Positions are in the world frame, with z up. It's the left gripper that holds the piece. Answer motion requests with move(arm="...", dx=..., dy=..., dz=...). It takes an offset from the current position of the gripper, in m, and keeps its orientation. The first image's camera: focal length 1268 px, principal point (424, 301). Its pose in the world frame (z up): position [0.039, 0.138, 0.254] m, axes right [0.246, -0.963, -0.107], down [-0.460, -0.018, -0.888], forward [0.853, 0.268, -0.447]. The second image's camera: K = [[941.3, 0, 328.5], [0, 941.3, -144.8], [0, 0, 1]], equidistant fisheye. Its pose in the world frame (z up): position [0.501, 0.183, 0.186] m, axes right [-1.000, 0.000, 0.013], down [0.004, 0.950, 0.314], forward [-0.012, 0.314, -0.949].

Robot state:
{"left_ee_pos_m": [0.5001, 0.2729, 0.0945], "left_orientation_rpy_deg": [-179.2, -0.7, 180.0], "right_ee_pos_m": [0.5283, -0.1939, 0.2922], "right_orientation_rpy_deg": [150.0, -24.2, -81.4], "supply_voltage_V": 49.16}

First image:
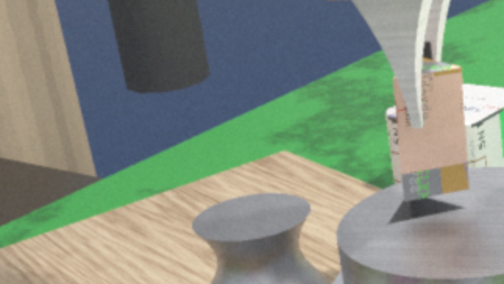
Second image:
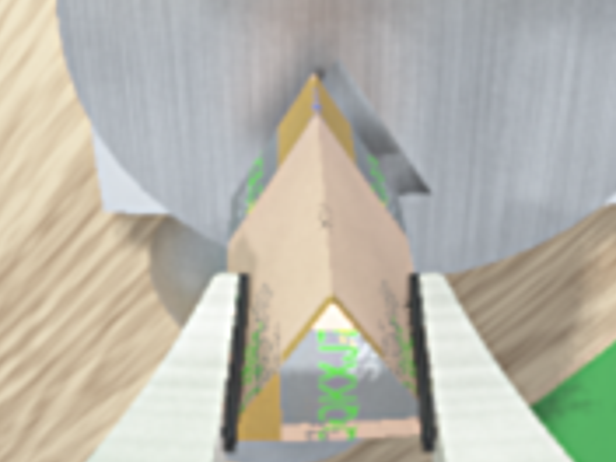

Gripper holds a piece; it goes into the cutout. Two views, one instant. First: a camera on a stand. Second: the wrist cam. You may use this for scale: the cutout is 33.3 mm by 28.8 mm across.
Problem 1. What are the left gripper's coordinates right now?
[0.5001, 0.2729, 0.0945]
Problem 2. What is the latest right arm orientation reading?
[150.0, -24.2, -81.4]
